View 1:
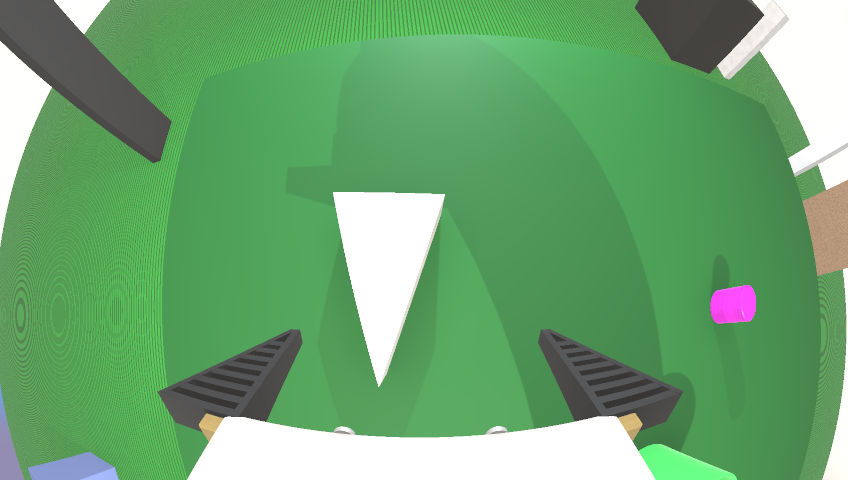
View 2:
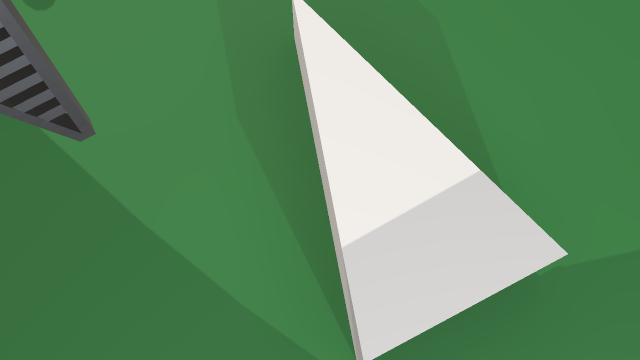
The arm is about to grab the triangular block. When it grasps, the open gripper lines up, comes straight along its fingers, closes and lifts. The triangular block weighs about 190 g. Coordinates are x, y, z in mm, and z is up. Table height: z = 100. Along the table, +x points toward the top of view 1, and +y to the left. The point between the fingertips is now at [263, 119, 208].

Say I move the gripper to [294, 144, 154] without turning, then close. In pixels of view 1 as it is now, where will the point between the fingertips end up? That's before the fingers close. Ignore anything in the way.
[379, 278]

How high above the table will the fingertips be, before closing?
54 mm

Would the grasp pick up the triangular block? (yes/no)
no
